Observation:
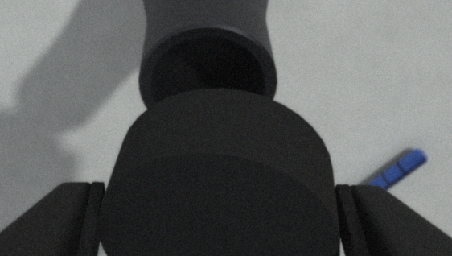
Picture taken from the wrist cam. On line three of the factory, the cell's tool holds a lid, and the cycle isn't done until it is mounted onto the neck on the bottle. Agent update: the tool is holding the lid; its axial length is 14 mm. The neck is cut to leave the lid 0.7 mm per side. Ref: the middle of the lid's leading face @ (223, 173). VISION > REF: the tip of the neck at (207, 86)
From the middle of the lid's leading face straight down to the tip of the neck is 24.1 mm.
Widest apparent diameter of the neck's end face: 134 px
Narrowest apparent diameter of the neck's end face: 110 px
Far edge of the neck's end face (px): (209, 138)
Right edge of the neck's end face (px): (274, 84)
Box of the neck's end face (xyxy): [141, 27, 274, 138]
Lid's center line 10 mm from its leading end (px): (217, 224)
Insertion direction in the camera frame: [0.04, -0.55, 0.83]
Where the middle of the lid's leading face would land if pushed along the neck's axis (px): (218, 84)
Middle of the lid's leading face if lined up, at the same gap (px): (209, 175)

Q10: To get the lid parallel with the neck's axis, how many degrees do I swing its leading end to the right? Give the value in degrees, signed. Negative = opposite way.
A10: -7

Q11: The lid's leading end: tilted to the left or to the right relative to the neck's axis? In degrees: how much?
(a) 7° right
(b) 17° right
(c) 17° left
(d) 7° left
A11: a

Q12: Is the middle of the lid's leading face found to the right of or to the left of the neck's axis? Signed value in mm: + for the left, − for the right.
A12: -2.1

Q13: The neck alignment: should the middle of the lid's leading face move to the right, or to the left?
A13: Left
